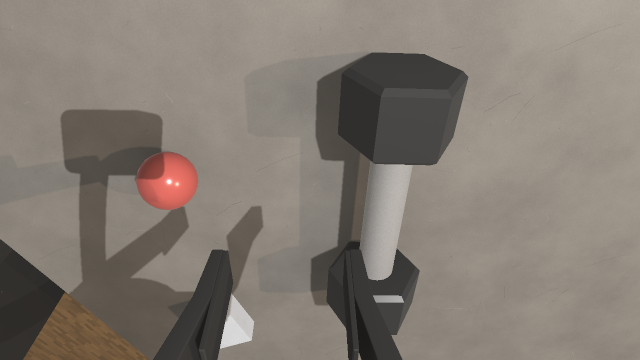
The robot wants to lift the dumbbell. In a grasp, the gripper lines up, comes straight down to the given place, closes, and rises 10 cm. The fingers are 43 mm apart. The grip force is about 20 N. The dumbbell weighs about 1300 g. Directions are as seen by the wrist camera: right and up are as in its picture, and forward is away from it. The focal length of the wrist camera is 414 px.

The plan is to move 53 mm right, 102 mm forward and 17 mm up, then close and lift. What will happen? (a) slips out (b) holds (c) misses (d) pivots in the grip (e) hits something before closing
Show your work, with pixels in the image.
Open fingertips: (349, 205) and (418, 205)
Their height above the table: 24 mm
Way in: clear.
The fingers overlap it by 16 mm from their tips.
Width at the pads: 23 mm
Once gripped, the pads press on it head-on.
Weight: about 1300 g
Center of mass: (383, 210), 0 mm horizontally from the middle of where it's gripped
The pads can hold that.
Answer: b

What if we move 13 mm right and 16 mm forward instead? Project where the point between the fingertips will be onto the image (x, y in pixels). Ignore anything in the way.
(322, 258)

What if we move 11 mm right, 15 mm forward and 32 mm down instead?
(317, 334)

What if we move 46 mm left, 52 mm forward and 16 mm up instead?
(205, 213)

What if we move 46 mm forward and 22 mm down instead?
(294, 291)

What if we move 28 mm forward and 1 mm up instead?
(292, 251)

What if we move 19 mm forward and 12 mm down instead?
(290, 284)

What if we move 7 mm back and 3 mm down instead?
(285, 278)

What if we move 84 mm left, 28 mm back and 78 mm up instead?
(12, 36)
